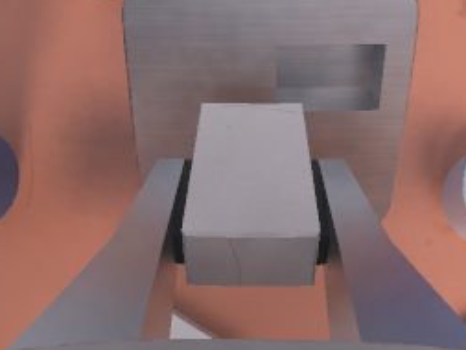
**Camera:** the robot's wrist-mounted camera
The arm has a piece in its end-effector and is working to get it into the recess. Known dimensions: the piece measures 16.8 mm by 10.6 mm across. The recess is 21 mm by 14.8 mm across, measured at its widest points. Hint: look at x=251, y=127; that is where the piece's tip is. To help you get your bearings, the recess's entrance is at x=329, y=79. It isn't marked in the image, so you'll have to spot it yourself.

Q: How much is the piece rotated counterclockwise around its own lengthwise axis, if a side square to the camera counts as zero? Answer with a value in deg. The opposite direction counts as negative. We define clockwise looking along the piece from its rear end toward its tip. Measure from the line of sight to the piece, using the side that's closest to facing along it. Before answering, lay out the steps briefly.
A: Across its tip, its midline runs from x=206, y=127 to x=297, y=127
Square to the camera, that would run from x=206, y=127 to x=297, y=127
So it's rolled about 0°
So: 0
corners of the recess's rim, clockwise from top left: x=276, y=45, x=386, y=43, x=378, y=109, x=275, y=112
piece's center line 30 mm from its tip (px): x=250, y=253
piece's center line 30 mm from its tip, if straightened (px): x=251, y=254
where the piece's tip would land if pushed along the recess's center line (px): x=251, y=89
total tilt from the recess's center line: 0°
